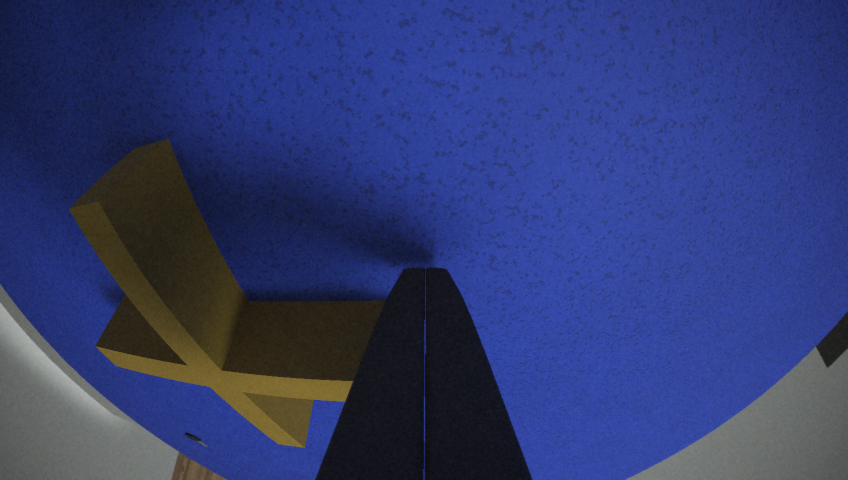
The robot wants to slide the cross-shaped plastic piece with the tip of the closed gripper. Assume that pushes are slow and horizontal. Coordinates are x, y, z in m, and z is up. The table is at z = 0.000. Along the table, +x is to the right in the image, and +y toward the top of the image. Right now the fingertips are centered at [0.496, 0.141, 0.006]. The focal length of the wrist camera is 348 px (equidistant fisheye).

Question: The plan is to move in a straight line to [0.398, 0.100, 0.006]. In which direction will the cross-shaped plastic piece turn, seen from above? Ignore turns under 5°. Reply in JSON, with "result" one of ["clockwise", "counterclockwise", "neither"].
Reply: {"result": "neither"}

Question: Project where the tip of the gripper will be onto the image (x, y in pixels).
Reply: [216, 330]

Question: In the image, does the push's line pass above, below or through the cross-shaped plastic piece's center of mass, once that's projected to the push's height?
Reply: Through it

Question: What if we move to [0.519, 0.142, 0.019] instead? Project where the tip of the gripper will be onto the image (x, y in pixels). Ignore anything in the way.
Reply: [500, 303]

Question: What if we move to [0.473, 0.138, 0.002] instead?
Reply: [357, 273]

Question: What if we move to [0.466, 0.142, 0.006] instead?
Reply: [335, 272]
